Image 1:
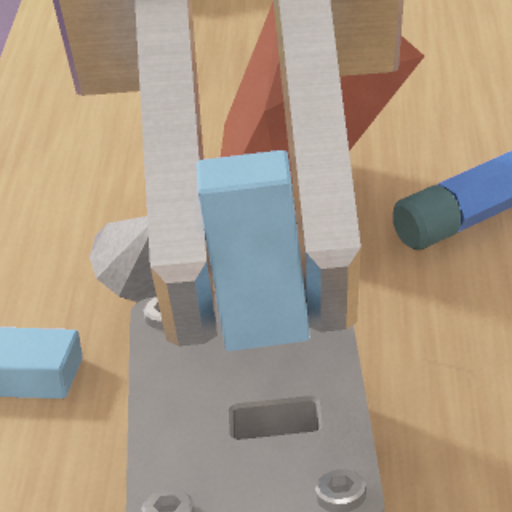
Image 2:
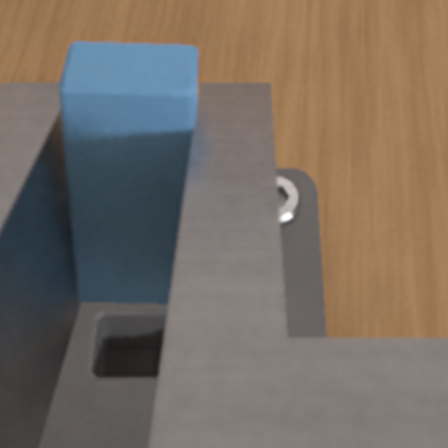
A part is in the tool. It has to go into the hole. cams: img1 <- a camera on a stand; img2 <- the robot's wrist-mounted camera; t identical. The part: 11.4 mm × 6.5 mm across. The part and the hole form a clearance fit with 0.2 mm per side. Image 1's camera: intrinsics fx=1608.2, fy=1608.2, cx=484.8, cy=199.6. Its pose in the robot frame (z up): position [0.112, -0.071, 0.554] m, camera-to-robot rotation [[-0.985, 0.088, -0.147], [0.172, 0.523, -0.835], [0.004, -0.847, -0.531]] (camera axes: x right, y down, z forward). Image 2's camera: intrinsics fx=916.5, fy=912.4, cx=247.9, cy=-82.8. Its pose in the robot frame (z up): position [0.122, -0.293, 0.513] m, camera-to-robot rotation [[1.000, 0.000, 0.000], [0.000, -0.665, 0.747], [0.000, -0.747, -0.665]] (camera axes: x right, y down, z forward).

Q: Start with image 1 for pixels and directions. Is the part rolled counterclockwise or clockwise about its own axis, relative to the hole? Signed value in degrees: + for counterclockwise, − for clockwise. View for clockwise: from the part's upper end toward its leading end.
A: 0
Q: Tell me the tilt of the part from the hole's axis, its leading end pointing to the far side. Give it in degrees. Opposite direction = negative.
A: 9
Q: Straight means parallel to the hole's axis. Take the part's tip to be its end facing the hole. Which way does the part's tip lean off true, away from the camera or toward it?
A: Away
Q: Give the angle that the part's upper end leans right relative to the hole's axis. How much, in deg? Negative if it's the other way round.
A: -2
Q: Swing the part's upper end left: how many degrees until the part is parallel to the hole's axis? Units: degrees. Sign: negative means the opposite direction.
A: -2
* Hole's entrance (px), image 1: (275, 417)
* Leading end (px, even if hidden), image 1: (266, 331)
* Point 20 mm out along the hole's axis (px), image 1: (265, 301)
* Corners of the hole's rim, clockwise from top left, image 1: (231, 406), (315, 397), (319, 428), (233, 437)
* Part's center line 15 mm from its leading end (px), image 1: (254, 250)
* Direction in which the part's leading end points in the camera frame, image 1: [0.01, 0.75, 0.67]
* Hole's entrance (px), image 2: (146, 343)
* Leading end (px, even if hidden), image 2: (137, 278)
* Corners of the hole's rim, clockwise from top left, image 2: (98, 313), (200, 313), (197, 375), (90, 375)
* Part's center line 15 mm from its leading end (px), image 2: (134, 176)
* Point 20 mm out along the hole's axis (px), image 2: (131, 255)
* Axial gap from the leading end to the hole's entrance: 15.2 mm
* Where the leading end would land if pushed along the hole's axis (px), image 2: (148, 342)
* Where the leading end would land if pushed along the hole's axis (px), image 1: (274, 417)
